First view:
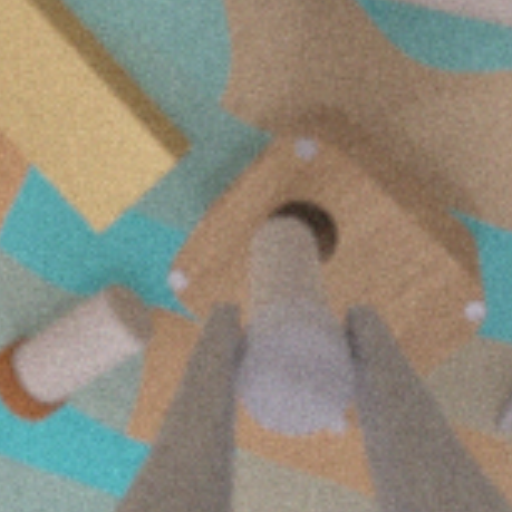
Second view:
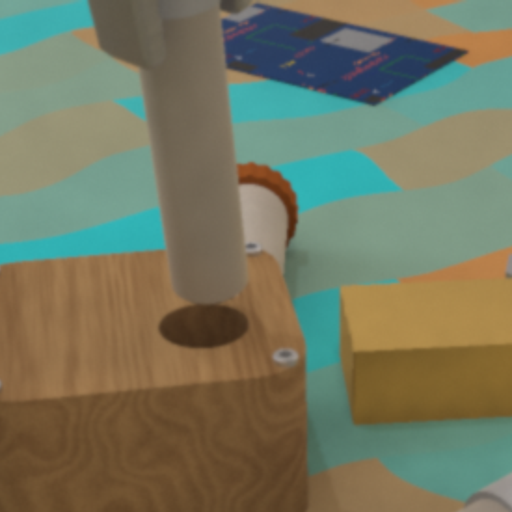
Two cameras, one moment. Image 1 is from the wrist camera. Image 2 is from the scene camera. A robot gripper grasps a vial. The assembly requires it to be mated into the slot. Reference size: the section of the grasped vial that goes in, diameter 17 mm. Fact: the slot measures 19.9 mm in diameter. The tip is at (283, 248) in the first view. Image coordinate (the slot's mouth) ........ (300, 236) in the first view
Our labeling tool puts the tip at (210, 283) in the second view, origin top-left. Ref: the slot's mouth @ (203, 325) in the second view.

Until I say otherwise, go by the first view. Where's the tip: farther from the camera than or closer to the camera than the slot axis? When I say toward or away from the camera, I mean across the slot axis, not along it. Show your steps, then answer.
The first view: tip at (283, 248), slot at (300, 236)
The second view: tip at (210, 283), slot at (203, 325)
Let g be the gap along the axis, d the offset away from the first view's camera, and s the offset to the right in the first view
s ≈ -3.0 mm
In the first view it looks 4.5 mm out along the axis: 0.35 g + 0.94 d + 0.02 s = 4.5
In the second view it looks 9.2 mm out along the axis: 0.87 g + 0.44 d - 0.23 s = 9.2
Solving: g = 9.0 mm, d = 1.5 mm
So: Farther
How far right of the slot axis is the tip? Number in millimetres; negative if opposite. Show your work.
Tip at (283, 248), slot at (300, 236)
Gap along the axis ≈ 9.0 mm
Pushed straight in, it lands at (288, 237)
Its miss has a component of 11.3 px left
Scale that way ≈ 3.78 px/mm
Offset = 11.3 / 3.78 = 3.0 mm
So: -3.0
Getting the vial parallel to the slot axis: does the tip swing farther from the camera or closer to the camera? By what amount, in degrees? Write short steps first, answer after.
Tip at (283, 248)
50 mm back along its center line: (290, 315)
If it were straight, that would be at (250, 329)
The difference has a component of 25.8 px closer to the camera
At about 4.35 px/mm, that's 25.8 / 4.35 = 5.9 mm
Its rear end leans asin(5.9 / 50) = 7° that way, so its tip points farther from the camera
So: Closer, 7°
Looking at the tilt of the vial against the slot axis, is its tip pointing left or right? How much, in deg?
Left, 8°
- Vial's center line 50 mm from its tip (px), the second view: (184, 81)
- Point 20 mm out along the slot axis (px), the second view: (199, 243)
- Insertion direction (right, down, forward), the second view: [-0.01, 0.83, 0.56]
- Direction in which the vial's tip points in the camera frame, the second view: [0.04, 0.72, 0.69]
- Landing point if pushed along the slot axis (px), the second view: (212, 319)
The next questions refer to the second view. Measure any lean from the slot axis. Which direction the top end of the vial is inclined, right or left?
It is inclined to the left.
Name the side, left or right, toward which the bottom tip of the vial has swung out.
right
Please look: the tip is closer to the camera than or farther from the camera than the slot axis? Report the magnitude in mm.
Farther, 2.7 mm
